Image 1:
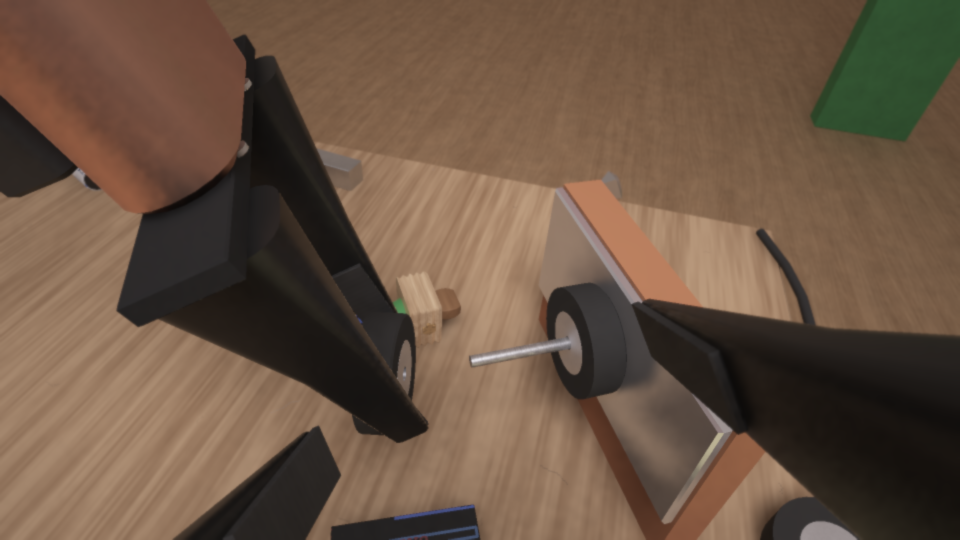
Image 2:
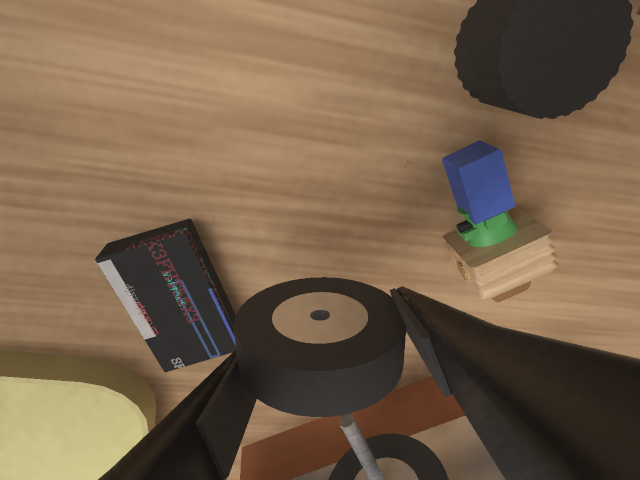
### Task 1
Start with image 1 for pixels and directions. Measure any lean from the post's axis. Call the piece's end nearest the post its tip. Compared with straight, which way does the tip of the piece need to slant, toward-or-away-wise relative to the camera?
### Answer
Away from the camera
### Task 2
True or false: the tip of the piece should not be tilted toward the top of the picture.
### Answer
False
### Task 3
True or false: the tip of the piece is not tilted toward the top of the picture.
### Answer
True
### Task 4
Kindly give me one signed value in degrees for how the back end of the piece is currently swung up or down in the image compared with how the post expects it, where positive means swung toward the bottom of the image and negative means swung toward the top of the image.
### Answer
-13.5°
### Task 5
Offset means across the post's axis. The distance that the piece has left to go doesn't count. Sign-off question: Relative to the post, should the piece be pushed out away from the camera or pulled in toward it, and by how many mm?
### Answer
In toward the camera, 2.2 mm
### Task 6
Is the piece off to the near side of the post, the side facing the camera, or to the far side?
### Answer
far
